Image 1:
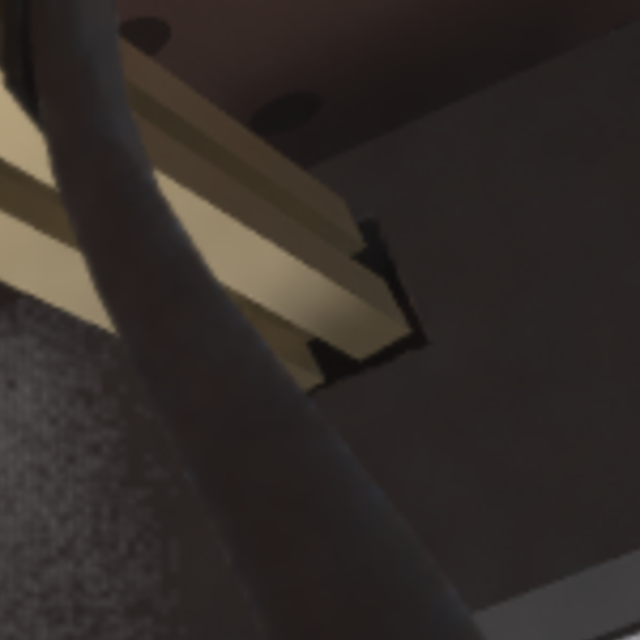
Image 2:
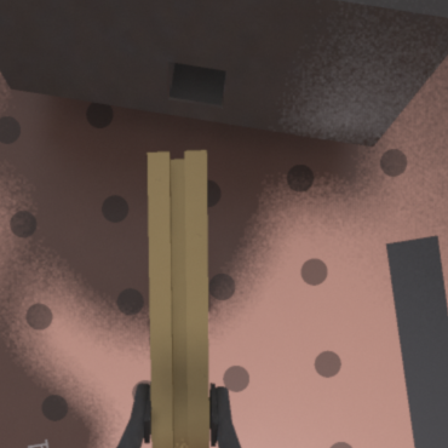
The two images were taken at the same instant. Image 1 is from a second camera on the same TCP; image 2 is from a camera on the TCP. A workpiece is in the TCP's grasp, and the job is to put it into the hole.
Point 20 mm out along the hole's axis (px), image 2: [184, 156]
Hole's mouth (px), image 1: [332, 306]
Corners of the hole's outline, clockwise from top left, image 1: [241, 273], [370, 215], [428, 341], [292, 399]
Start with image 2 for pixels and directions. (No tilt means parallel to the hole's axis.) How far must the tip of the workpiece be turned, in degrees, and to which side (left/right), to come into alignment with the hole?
9.7 degrees, right
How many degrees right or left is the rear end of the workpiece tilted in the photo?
9.7° right.
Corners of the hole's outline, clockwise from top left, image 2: [167, 62], [225, 72], [221, 107], [169, 98]
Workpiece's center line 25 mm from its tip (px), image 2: [180, 259]
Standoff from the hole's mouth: 27 mm
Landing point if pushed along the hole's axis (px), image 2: [194, 63]
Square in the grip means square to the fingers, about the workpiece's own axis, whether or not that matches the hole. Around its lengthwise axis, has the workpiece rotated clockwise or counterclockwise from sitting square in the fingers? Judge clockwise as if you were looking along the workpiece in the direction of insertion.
Counterclockwise
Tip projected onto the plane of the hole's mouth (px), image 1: [369, 379]
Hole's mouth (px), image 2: [196, 86]
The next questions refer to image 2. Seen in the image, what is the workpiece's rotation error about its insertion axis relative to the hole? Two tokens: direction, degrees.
anticlockwise 3.0
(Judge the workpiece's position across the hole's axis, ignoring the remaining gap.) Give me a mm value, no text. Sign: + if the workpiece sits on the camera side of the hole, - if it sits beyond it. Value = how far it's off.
9
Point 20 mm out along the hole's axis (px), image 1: [286, 245]
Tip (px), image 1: [308, 302]
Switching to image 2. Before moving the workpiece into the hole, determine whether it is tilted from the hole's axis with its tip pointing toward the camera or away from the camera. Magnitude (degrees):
0.9 deg away
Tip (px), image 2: [178, 165]
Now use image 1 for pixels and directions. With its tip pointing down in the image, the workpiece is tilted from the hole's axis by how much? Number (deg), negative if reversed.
-2.8
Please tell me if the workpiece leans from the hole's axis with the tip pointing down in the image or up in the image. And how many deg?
2.8 deg up
